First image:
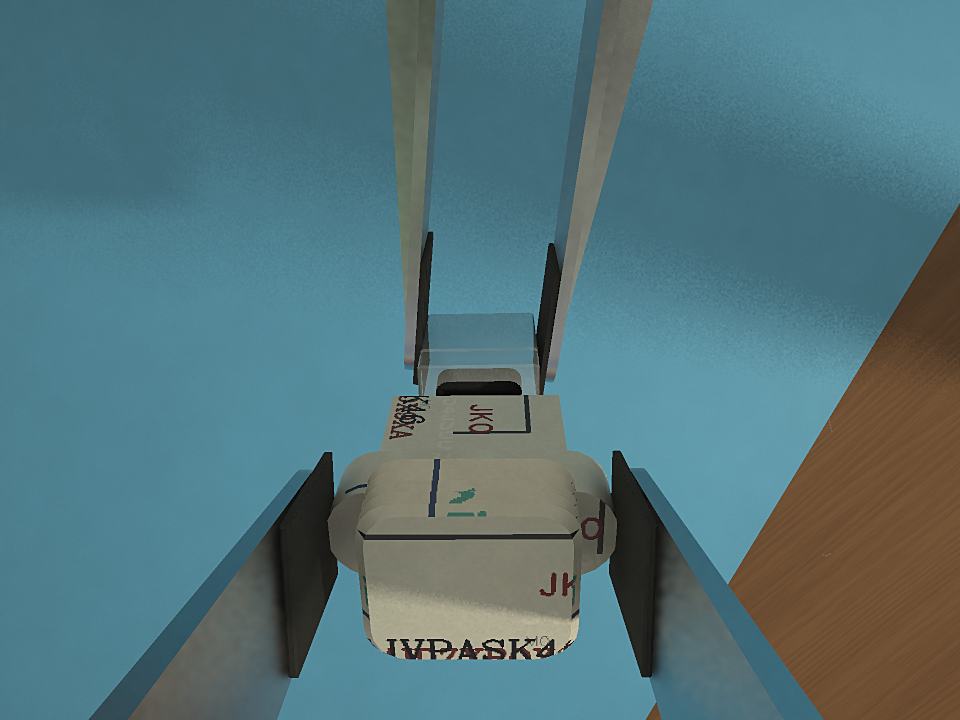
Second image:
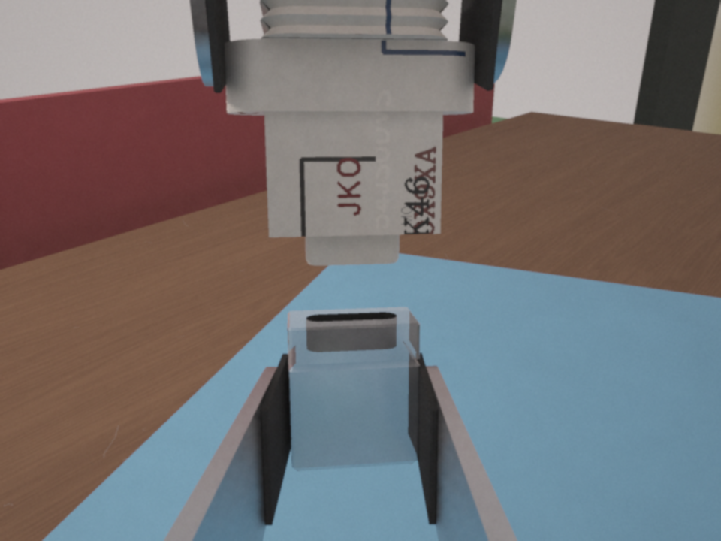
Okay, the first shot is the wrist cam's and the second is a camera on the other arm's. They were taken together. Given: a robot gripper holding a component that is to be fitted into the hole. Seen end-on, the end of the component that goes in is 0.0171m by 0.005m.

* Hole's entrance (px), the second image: (351, 316)
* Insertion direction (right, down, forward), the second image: [0.01, 0.98, 0.21]
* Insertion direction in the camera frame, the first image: [0.02, -0.43, 0.90]
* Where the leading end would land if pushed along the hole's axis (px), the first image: (478, 384)
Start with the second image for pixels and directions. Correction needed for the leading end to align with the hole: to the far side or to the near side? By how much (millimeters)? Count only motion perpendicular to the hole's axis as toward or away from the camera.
1.9 mm to the far side
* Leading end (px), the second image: (352, 262)
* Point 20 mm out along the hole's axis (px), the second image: (350, 211)
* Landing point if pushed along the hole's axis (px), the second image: (353, 319)
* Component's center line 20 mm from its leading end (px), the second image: (351, 150)
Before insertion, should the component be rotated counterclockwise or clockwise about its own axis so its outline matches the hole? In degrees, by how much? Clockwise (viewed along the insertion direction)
0 deg
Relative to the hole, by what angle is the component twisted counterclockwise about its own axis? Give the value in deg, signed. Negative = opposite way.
0
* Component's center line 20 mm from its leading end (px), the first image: (474, 469)
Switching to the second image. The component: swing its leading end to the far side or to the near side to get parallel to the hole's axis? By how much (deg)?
0 deg
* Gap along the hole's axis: 10.9 mm
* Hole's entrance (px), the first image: (478, 392)
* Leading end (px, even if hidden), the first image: (477, 410)
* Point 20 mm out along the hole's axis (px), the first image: (476, 445)
